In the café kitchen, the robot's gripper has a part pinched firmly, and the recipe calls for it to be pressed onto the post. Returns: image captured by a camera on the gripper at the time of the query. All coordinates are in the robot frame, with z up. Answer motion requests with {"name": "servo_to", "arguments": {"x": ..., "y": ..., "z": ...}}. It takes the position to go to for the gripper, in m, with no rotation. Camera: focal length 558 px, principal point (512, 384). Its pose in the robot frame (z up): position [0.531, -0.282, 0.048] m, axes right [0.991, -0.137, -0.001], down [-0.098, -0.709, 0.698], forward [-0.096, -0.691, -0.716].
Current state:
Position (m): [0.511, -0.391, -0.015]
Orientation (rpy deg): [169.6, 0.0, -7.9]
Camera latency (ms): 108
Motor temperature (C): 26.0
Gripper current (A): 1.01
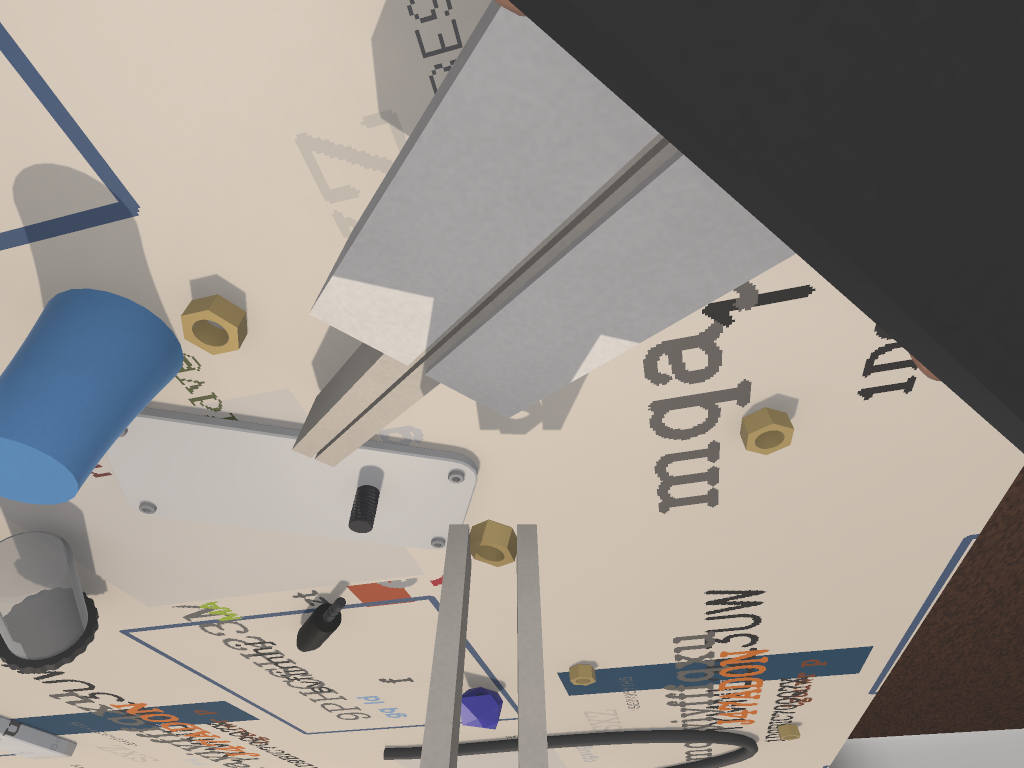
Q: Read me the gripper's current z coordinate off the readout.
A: -0.015 m
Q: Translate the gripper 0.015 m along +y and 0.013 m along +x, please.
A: {"name": "servo_to", "arguments": {"x": 0.524, "y": -0.376, "z": -0.015}}
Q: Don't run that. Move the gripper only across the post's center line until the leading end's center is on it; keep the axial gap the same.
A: {"name": "servo_to", "arguments": {"x": 0.477, "y": -0.394, "z": -0.015}}
